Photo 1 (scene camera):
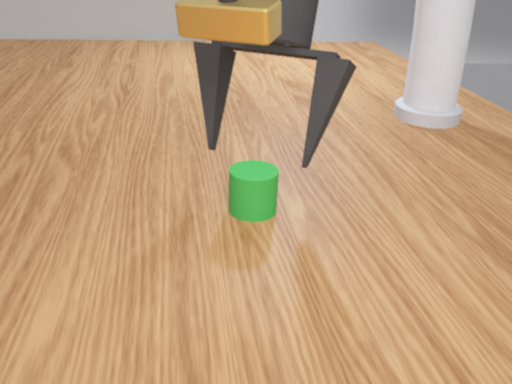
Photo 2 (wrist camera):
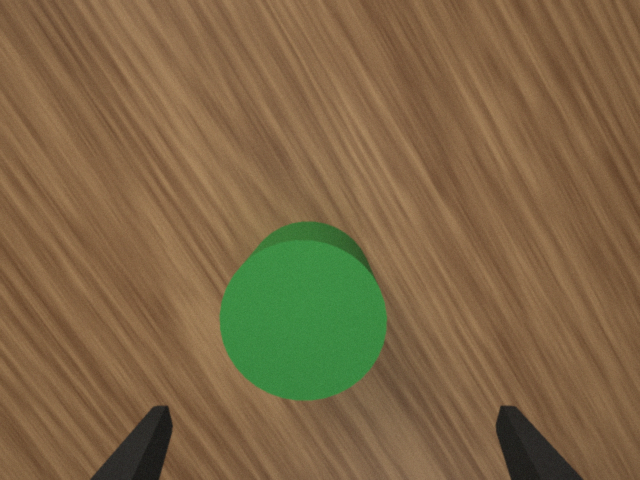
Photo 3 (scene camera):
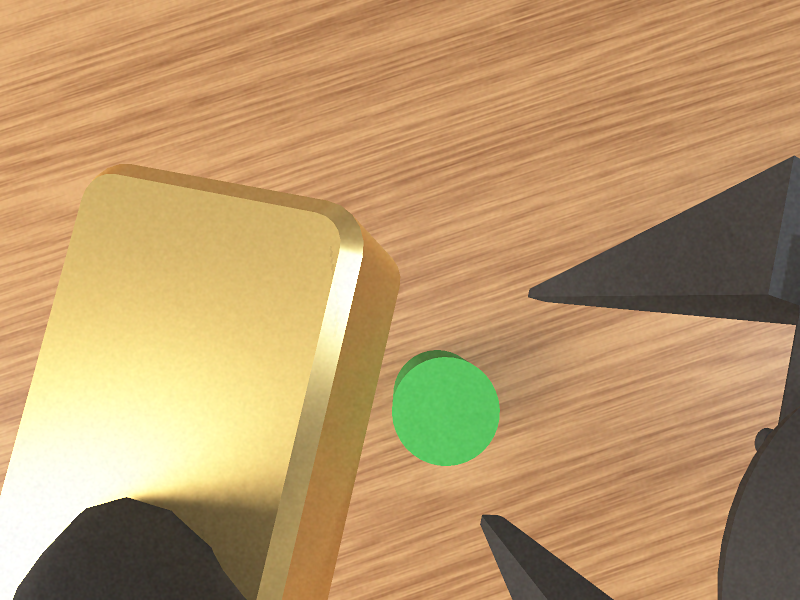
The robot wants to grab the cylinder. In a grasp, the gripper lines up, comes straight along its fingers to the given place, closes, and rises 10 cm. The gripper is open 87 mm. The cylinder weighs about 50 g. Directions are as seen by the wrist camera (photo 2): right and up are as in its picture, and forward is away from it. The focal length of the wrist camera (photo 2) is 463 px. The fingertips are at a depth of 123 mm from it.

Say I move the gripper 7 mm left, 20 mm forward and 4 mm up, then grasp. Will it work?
No
